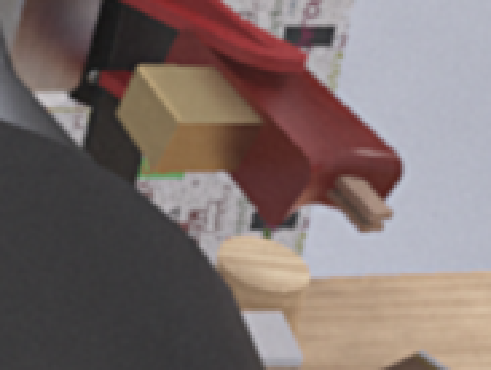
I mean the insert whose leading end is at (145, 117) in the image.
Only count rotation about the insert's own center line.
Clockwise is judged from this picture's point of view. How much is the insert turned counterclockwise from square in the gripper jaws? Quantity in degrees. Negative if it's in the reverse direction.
-15

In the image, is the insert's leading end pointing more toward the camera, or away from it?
toward

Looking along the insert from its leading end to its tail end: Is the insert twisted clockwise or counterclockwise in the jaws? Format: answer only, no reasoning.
clockwise
